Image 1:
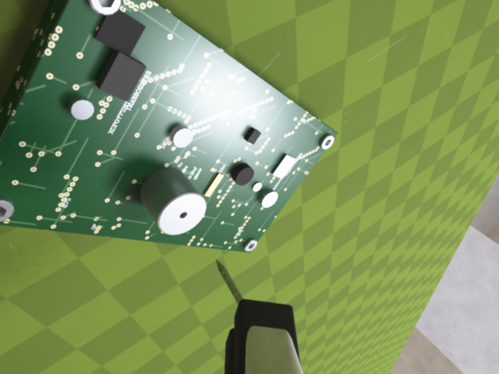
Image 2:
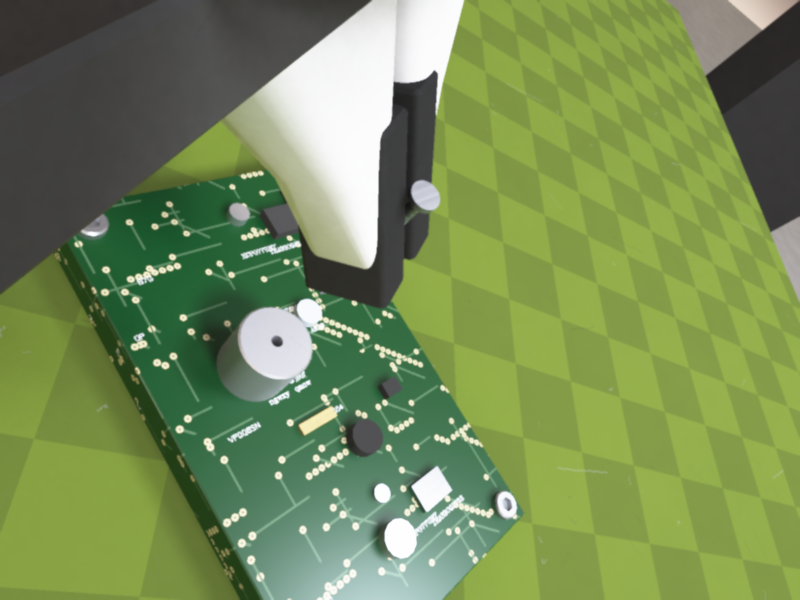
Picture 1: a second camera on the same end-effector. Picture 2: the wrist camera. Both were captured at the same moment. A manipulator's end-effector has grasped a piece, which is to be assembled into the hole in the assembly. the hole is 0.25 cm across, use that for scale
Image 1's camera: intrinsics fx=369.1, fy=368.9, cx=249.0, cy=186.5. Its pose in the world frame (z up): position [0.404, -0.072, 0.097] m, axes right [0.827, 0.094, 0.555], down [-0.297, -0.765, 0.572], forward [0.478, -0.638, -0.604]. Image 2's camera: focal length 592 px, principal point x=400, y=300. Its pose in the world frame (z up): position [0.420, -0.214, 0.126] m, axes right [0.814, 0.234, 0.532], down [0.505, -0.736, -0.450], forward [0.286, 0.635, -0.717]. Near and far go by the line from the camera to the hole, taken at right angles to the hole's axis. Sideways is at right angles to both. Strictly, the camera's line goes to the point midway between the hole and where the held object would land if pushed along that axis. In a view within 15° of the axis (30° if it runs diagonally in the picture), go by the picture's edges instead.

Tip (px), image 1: x=216, y=259
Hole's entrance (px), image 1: x=183, y=215
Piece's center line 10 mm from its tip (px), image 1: x=235, y=291
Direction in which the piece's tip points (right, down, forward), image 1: [-0.51, -0.71, 0.49]
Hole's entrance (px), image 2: x=277, y=341
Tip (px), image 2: x=320, y=293
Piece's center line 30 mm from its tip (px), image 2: x=398, y=220
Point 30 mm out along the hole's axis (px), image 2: x=347, y=267
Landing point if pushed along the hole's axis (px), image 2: x=278, y=338
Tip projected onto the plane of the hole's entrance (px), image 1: x=183, y=213
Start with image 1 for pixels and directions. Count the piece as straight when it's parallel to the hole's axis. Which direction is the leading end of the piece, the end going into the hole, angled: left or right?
right
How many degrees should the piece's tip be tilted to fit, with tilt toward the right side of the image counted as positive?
-5.4°
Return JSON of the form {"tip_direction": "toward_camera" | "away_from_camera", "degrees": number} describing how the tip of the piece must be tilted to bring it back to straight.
{"tip_direction": "away_from_camera", "degrees": 9.3}
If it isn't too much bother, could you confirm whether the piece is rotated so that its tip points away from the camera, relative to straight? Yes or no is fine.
No
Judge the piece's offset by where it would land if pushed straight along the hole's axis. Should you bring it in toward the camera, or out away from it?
Out away from it
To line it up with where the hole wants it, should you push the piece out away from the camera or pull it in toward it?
Push out
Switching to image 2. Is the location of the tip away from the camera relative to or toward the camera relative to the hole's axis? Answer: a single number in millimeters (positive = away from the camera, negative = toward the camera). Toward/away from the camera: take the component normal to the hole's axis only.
0.6
